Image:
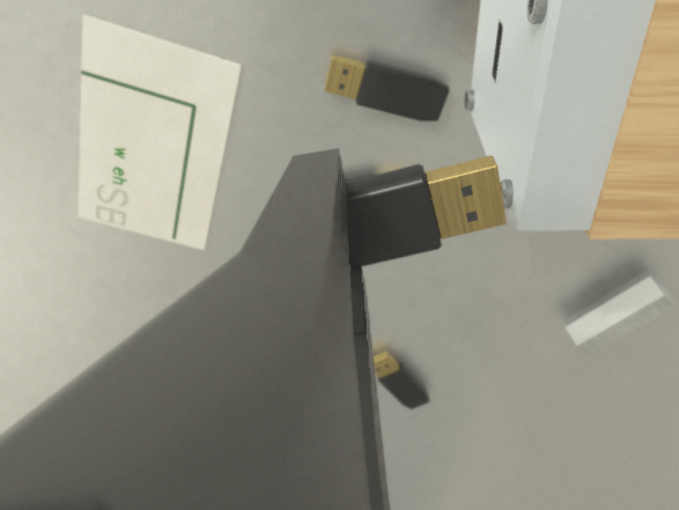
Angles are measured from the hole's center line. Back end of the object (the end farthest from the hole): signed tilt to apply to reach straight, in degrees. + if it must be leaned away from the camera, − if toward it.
-5°
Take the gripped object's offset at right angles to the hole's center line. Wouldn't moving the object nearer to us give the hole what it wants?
No
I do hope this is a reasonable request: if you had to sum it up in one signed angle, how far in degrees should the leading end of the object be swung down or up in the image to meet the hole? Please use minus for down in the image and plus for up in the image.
-14°
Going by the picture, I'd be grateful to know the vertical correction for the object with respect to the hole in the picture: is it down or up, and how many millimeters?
Up, 26.5 mm
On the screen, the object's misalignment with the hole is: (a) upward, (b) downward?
(b) downward
